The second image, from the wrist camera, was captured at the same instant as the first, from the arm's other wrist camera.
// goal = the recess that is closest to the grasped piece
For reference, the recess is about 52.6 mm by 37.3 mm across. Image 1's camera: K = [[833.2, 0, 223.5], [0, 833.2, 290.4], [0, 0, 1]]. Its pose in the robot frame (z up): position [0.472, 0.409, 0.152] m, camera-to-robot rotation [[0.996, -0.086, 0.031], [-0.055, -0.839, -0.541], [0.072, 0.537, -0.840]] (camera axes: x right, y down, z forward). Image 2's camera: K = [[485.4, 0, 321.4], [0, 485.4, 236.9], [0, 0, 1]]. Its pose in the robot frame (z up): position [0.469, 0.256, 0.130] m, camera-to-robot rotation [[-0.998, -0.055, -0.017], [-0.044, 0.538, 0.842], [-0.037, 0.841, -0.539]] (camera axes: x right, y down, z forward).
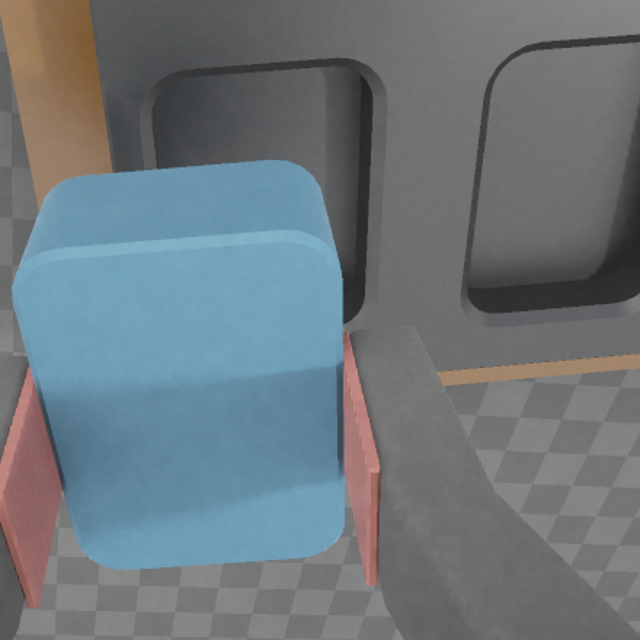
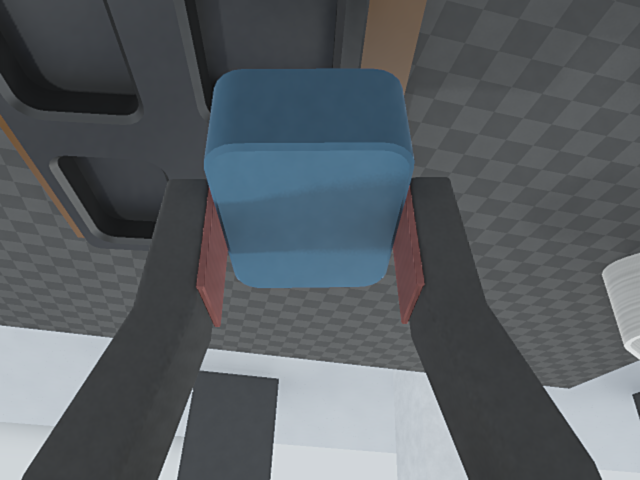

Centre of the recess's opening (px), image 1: (267, 220)

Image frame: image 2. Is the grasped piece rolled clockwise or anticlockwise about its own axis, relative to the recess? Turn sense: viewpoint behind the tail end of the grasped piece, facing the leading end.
Anticlockwise
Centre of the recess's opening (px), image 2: (263, 56)
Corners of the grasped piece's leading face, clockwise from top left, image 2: (214, 69), (401, 69), (373, 220), (246, 221)
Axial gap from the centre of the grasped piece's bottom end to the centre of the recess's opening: 34.0 mm
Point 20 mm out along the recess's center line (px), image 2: (254, 109)
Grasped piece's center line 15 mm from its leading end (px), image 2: (310, 213)
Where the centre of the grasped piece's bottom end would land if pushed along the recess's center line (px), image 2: (316, 63)
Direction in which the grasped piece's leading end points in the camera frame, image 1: [-0.01, -0.54, 0.84]
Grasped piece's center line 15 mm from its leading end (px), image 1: (195, 400)
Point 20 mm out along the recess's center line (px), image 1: (282, 279)
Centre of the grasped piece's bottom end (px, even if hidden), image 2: (309, 159)
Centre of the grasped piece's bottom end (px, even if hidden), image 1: (196, 332)

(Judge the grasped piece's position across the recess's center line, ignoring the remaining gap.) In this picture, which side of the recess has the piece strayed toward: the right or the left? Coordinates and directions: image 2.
It has strayed toward the right.

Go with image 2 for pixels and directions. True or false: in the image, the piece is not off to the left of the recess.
True
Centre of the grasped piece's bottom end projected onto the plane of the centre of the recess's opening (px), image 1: (188, 220)
